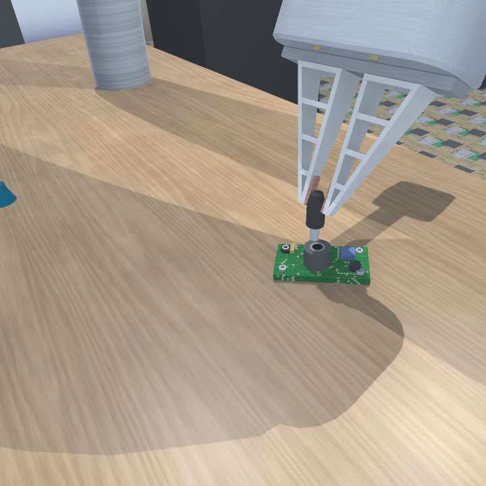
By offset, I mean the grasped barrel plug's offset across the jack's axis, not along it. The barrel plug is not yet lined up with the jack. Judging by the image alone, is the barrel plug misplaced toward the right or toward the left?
Toward the left
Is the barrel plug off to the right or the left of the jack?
It's off to the left.
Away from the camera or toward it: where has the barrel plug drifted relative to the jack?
Toward it
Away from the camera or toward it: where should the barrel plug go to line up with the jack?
Away from it
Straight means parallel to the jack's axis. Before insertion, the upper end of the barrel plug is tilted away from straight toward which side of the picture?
Right
